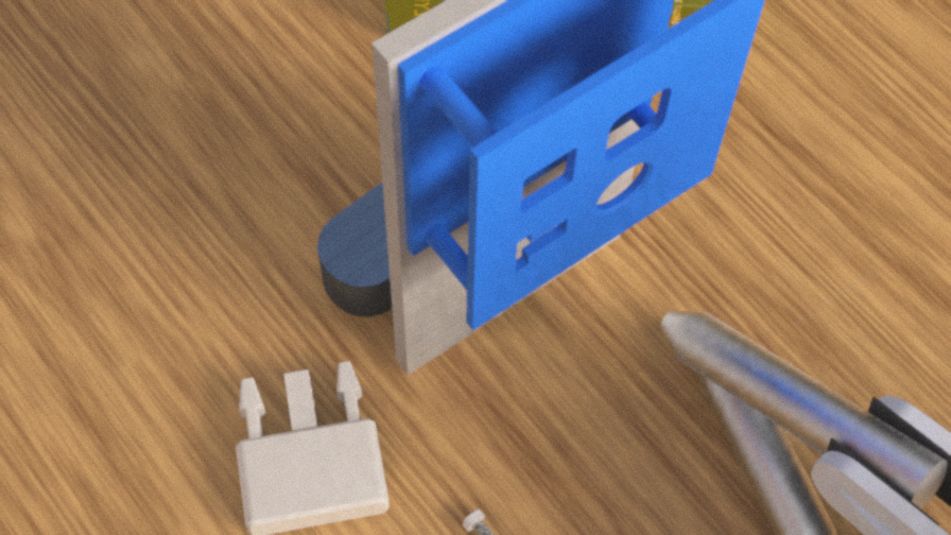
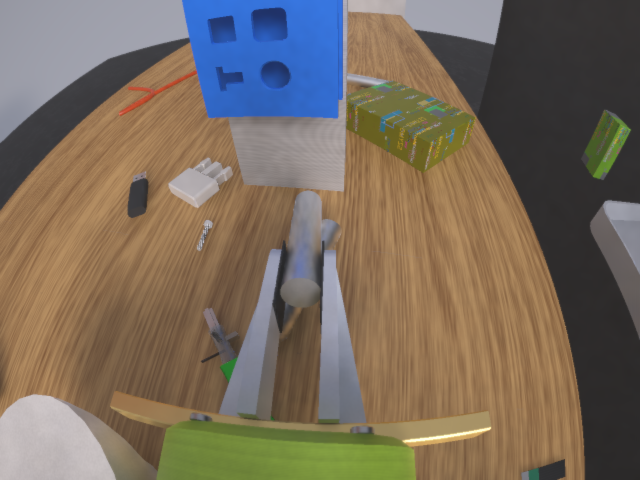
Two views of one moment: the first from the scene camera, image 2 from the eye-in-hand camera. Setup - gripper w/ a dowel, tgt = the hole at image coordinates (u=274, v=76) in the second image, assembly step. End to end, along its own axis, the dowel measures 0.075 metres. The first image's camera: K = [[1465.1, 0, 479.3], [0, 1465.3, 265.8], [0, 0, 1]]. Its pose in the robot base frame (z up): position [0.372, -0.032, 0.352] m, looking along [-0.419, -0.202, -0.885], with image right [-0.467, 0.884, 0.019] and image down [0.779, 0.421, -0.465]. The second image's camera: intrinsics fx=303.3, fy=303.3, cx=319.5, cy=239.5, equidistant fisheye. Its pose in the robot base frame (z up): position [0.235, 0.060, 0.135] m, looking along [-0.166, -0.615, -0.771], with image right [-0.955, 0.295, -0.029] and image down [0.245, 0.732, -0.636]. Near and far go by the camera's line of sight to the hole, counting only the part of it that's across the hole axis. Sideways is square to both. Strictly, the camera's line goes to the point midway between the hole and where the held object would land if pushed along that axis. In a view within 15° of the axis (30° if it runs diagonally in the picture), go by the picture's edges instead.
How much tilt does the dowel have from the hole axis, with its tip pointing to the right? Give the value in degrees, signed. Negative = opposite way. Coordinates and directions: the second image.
-1.0
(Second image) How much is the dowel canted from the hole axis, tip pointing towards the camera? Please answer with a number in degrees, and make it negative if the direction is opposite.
-19.5
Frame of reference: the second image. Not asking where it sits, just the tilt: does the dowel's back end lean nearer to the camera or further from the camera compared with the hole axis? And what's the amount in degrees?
19.5° nearer
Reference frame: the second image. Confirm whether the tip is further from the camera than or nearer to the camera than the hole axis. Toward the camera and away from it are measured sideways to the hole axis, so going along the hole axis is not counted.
further
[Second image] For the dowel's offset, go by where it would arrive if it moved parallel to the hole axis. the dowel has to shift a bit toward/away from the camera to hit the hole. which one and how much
toward, 52.0 mm
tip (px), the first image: [668, 320]
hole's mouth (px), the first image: [624, 188]
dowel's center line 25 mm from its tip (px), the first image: [747, 371]
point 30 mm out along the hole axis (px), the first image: [717, 292]
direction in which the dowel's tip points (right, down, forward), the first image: [-0.68, -0.46, 0.56]
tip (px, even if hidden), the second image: [308, 196]
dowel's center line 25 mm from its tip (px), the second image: [306, 218]
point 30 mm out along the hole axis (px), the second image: [252, 103]
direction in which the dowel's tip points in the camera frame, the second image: [0.00, -0.55, 0.84]
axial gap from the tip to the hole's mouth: 10.4 mm
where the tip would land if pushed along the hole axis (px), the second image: [312, 183]
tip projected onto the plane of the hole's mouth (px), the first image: [641, 290]
